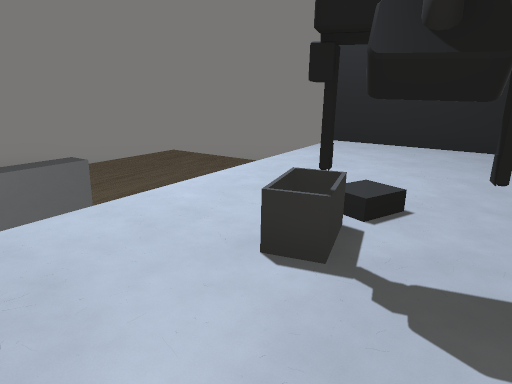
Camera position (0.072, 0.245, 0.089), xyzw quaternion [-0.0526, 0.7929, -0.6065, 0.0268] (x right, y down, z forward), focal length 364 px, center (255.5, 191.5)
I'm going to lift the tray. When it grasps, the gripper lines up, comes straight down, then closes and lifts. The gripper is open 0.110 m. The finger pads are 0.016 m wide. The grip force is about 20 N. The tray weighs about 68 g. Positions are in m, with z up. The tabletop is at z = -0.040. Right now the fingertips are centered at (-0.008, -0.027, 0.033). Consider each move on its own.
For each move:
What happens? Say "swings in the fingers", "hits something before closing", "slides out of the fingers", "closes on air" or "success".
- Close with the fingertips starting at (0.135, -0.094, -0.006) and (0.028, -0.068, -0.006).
success
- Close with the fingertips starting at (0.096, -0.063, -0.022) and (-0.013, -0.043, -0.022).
success
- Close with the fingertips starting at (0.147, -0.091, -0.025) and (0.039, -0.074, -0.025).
hits something before closing
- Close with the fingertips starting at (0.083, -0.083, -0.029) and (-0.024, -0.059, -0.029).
hits something before closing
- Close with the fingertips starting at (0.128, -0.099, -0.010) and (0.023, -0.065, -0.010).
success
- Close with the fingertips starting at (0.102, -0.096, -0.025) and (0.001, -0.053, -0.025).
success
